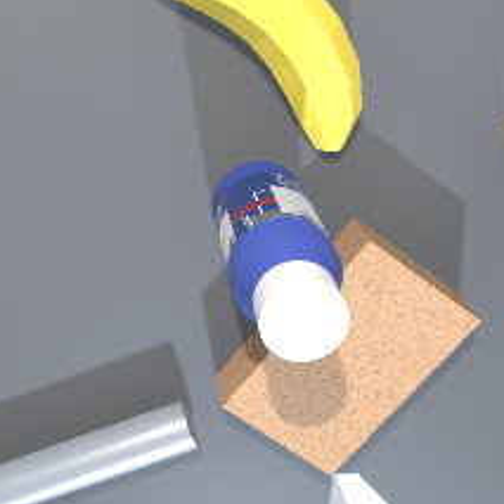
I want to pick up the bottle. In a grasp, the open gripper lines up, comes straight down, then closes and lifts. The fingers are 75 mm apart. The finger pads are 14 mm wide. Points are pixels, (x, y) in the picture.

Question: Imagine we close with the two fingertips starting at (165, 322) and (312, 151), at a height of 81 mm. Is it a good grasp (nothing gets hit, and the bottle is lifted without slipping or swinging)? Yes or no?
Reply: No
